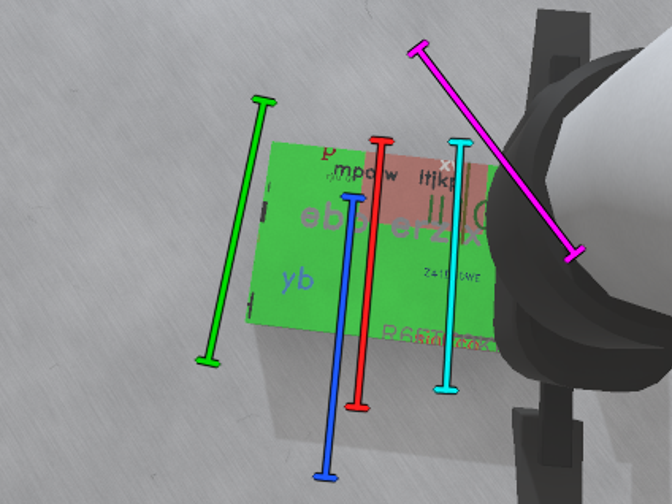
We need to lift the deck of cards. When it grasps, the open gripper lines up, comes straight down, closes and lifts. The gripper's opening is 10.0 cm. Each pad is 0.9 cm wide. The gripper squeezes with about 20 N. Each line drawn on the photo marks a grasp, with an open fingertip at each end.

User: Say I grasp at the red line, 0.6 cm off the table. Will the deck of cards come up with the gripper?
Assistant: Yes
